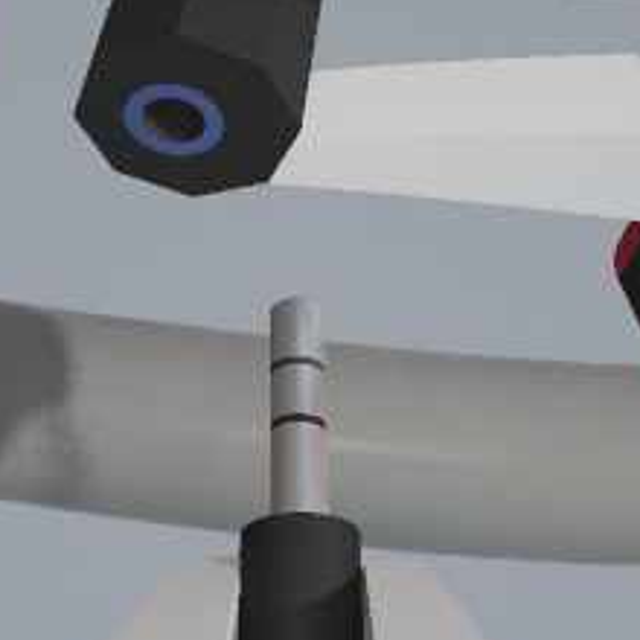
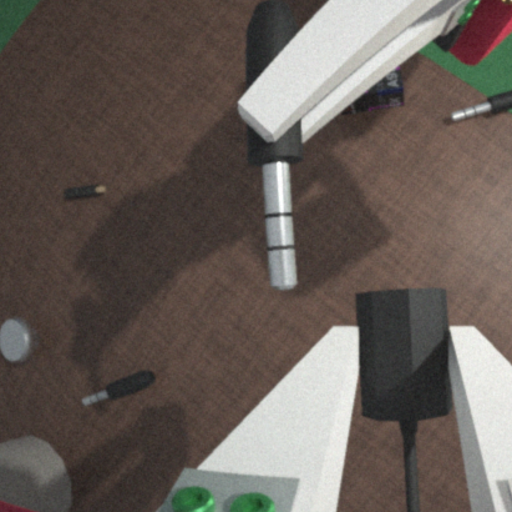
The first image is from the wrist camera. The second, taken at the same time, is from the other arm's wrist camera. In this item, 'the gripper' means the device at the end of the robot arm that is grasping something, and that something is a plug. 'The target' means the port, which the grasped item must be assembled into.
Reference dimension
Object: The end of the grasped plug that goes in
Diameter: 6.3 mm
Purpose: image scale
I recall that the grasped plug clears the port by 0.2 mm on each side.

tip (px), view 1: (296, 305)
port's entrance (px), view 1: (173, 120)
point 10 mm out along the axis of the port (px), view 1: (155, 192)
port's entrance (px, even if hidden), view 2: (401, 291)
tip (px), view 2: (283, 288)
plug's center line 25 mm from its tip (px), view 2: (276, 182)
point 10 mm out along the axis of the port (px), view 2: (399, 254)
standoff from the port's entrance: 1.2 mm
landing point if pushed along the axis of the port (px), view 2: (284, 294)
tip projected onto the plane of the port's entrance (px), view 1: (297, 297)

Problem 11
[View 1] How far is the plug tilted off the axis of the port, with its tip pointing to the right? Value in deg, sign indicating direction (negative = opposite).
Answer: -7.5

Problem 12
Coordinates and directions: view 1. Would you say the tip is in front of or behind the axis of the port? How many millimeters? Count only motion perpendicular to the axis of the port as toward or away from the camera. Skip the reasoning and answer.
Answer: behind, 27.1 mm

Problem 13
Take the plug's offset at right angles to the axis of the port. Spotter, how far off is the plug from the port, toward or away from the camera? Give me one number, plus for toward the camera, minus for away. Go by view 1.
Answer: -27.1 mm

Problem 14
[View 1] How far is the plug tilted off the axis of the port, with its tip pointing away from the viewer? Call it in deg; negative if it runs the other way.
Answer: -1.2

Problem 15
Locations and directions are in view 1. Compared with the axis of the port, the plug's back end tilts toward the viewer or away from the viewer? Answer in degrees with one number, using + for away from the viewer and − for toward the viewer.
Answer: 1.2

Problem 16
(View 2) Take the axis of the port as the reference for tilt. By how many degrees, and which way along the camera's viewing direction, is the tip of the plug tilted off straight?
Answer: 7.3° away from the camera

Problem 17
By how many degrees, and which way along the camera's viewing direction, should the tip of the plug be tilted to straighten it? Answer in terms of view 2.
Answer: 7.3° toward the camera

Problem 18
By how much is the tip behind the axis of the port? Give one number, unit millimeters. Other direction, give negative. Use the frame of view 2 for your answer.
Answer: -13.9
